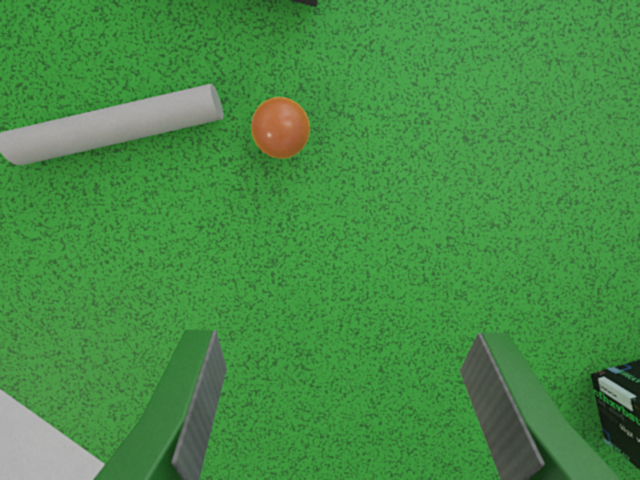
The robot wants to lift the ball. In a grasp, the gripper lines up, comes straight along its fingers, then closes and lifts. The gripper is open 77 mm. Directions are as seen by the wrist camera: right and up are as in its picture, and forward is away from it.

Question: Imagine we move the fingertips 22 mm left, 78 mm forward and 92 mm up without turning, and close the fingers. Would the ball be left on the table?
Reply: No

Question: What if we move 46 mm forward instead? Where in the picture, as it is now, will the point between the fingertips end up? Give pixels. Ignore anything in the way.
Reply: (337, 316)

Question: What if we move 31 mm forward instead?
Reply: (339, 325)

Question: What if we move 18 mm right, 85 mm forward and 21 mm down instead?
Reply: (365, 337)

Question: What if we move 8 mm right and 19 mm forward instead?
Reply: (364, 334)
